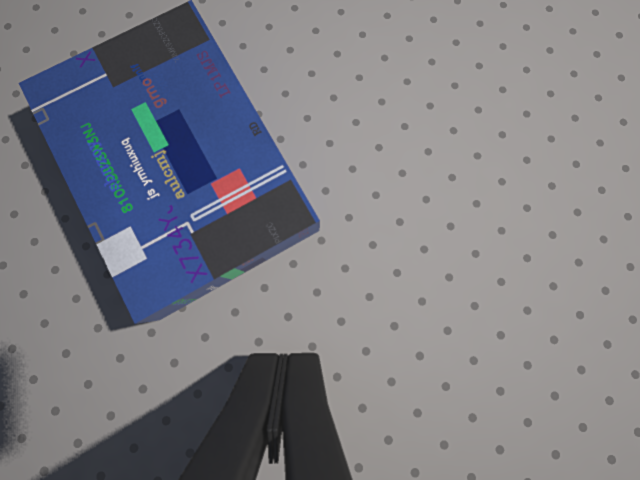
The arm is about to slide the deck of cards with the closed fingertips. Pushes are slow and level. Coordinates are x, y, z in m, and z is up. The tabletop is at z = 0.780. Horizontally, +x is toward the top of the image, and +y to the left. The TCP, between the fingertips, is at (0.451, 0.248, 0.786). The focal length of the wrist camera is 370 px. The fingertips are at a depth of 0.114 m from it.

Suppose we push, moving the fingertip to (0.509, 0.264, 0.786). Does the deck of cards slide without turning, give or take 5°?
No.

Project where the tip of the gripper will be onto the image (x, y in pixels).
(239, 186)
